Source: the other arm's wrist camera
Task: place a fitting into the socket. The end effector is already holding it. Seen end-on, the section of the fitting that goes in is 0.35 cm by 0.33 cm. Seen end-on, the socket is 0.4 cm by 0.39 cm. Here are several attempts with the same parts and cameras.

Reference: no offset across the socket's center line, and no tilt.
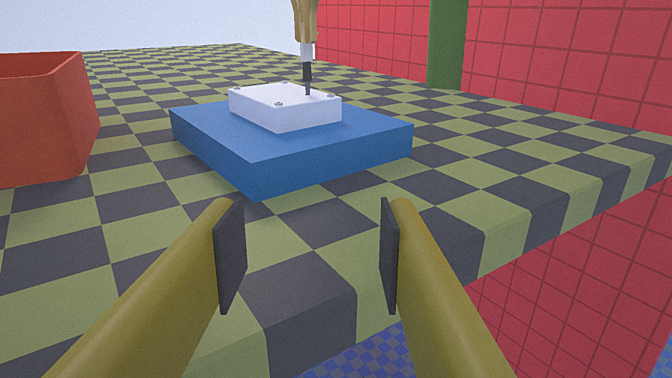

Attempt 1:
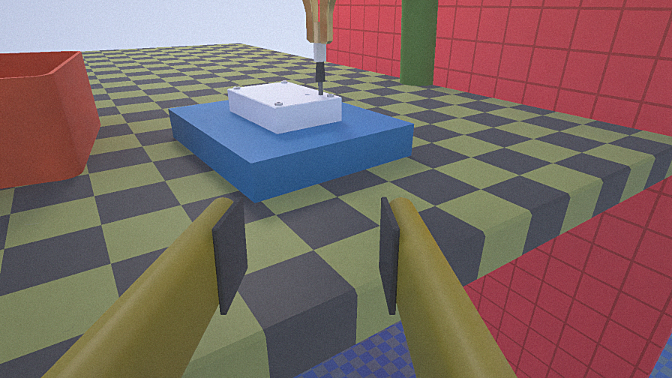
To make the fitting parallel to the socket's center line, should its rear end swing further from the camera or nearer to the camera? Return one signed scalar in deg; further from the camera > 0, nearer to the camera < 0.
0.0
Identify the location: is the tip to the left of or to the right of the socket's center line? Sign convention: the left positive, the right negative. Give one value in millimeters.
-9.2

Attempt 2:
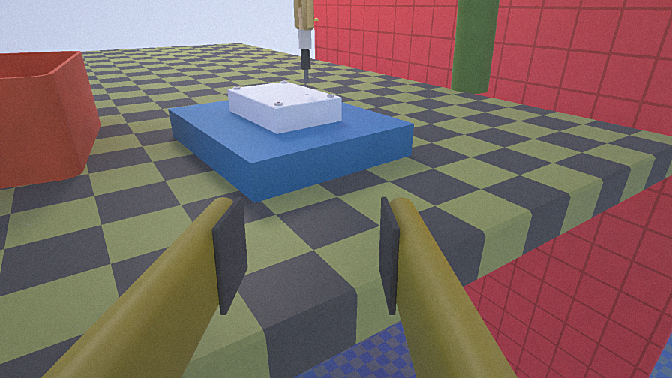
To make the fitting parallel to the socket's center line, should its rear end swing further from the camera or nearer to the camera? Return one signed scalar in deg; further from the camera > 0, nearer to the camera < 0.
0.7
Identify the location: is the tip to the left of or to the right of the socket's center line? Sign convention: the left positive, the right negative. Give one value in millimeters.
0.7
